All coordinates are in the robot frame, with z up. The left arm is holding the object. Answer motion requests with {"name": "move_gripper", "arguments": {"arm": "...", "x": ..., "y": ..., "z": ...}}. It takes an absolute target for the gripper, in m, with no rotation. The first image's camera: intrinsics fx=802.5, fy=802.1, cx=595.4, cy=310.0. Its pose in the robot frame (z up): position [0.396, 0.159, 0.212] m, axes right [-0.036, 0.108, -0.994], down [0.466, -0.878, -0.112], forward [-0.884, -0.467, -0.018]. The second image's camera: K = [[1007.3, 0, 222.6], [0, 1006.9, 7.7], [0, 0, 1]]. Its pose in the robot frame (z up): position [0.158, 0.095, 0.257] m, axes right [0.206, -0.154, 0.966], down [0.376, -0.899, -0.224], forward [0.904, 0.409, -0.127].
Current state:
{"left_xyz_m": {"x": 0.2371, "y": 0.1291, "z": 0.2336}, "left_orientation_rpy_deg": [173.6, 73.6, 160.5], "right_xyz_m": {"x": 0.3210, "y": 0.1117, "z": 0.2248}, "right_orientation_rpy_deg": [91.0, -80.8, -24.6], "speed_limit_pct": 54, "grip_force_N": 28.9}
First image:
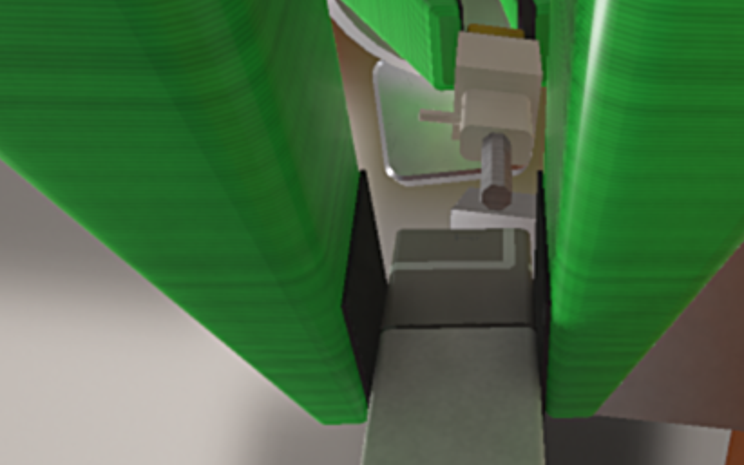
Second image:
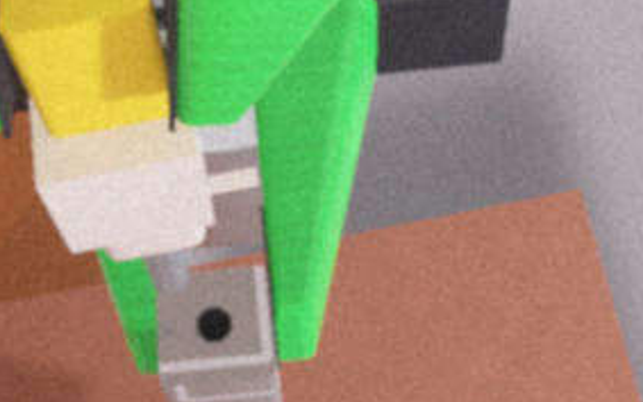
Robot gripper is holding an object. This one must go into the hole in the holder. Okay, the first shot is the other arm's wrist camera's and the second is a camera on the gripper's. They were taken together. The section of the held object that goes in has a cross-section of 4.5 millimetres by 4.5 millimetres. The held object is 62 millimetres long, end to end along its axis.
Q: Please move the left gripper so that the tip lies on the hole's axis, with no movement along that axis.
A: {"name": "move_gripper", "arguments": {"arm": "left", "x": 0.2376, "y": 0.1287, "z": 0.2375}}
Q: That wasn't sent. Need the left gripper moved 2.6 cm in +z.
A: {"name": "move_gripper", "arguments": {"arm": "left", "x": 0.2371, "y": 0.1291, "z": 0.2596}}
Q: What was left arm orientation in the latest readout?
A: [173.6, 73.6, 160.5]
